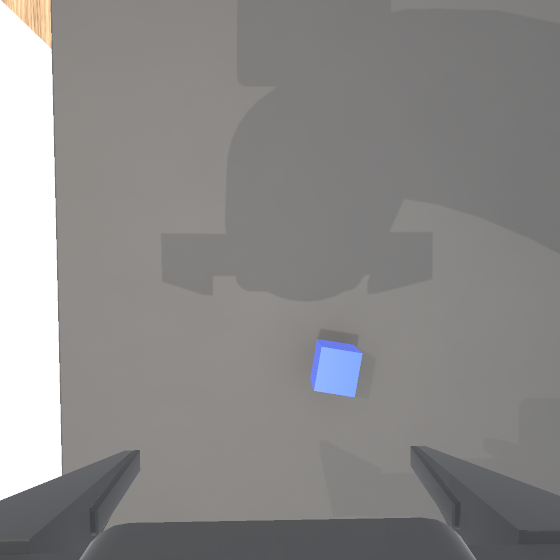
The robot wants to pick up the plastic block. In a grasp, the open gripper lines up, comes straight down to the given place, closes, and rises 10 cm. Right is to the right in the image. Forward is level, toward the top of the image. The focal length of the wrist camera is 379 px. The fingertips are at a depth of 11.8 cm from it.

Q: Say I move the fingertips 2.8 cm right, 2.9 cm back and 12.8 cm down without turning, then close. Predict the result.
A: The fingers miss it, and close on air.

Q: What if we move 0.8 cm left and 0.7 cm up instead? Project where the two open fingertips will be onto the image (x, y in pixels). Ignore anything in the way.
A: [103, 472] and [390, 468]

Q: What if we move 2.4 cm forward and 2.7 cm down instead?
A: [164, 359] and [385, 357]

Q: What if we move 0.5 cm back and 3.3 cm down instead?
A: [170, 427] and [380, 424]

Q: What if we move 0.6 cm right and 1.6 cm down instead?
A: [174, 436] and [411, 432]

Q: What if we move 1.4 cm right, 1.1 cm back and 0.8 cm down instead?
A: [191, 479] and [441, 475]

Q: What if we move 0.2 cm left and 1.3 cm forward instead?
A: [133, 419] and [404, 415]

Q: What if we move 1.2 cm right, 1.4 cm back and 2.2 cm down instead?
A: [194, 465] and [420, 462]

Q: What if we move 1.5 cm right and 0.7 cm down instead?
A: [195, 447] and [447, 444]
